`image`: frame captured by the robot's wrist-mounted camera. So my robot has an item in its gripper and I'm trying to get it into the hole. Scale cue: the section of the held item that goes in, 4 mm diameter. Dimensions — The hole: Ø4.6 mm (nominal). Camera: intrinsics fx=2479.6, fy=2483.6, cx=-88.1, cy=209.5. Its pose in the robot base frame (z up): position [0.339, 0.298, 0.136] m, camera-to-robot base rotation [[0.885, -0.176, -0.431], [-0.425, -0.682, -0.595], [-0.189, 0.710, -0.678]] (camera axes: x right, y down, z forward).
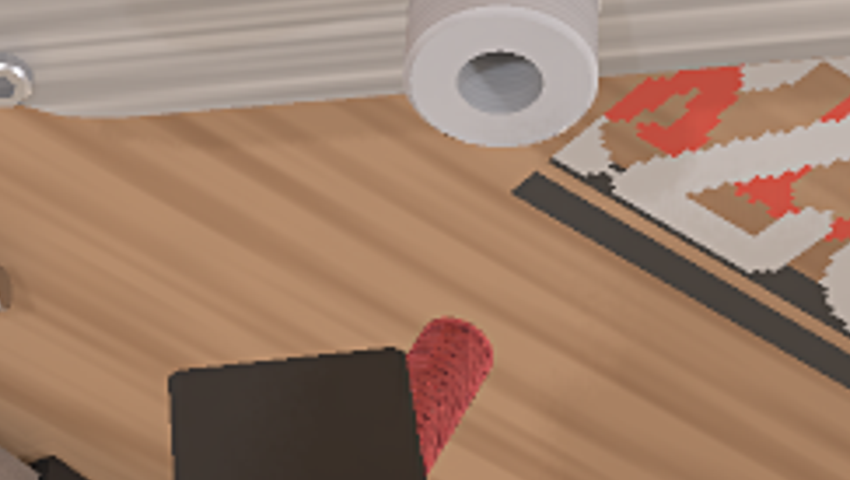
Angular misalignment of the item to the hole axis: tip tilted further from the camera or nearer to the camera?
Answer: Further

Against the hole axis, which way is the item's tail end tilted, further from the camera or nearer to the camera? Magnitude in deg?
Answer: Nearer, 12 degrees

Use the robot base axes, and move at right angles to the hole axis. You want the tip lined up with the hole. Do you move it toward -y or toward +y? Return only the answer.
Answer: +y

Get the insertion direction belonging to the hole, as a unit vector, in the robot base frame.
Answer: [0.00, 0.00, -1.00]

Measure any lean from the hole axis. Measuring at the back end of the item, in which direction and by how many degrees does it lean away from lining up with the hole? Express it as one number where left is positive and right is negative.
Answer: +18°

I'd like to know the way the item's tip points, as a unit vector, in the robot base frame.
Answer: [0.22, -0.28, -0.93]

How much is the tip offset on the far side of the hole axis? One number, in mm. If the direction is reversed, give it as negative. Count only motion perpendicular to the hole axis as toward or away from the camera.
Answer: 2

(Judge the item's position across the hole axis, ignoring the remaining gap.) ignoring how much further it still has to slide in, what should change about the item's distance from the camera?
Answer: make it closer

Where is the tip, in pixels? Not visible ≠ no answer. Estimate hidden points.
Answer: (457, 348)

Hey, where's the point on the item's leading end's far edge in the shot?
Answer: (453, 378)

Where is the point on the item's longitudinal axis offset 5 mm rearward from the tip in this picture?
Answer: (422, 404)

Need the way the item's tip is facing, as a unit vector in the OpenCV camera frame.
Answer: [0.50, -0.51, 0.70]

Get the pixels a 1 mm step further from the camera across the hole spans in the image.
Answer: 13.6

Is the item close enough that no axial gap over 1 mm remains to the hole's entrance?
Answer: No

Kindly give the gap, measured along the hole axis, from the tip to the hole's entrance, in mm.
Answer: 17 mm

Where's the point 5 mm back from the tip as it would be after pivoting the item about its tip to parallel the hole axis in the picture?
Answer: (453, 424)

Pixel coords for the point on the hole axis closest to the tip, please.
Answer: (489, 319)

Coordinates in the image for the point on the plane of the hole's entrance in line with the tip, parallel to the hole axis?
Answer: (470, 113)
